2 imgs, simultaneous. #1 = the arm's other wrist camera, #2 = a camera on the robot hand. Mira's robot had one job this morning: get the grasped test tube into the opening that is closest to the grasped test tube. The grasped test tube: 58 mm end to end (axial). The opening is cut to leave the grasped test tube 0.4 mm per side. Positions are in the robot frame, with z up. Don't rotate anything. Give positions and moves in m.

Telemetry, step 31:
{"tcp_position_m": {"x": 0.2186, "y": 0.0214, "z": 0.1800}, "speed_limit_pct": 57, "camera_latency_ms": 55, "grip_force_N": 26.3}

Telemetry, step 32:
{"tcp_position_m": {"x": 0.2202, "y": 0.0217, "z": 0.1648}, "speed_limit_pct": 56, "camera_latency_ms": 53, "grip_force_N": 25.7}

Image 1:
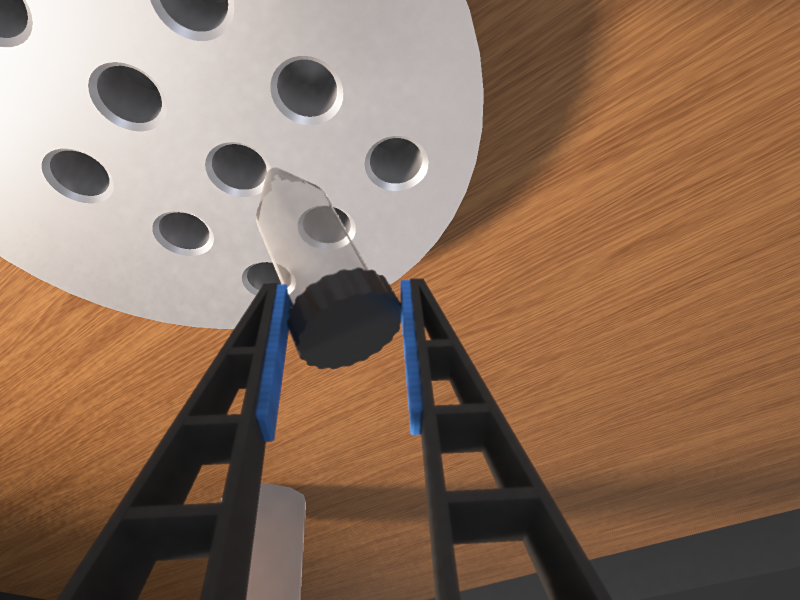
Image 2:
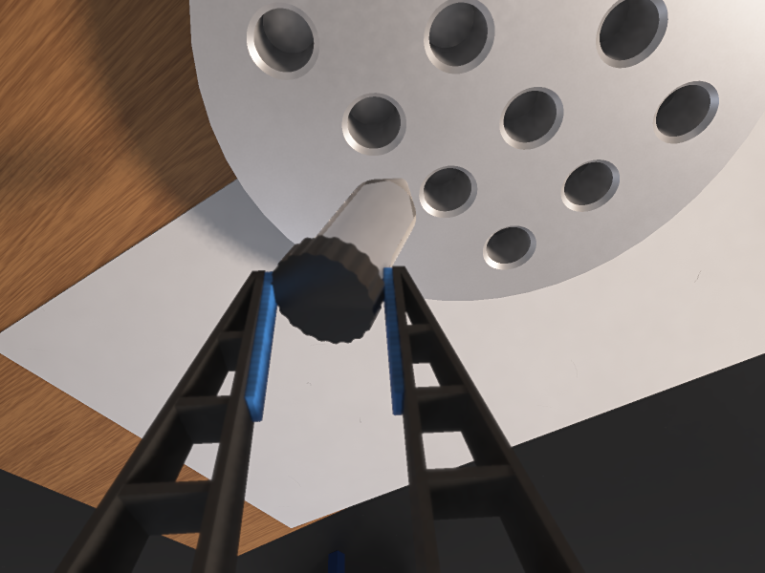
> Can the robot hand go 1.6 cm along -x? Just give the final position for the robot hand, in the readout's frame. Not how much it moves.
{"x": 0.2042, "y": 0.0217, "z": 0.1648}
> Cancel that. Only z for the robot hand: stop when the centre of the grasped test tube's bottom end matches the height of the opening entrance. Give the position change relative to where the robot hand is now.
{"x": 0.0000, "y": 0.0000, "z": -0.0467}
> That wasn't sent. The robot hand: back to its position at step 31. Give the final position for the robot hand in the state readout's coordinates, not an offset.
{"x": 0.2186, "y": 0.0214, "z": 0.1800}
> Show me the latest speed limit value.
56%
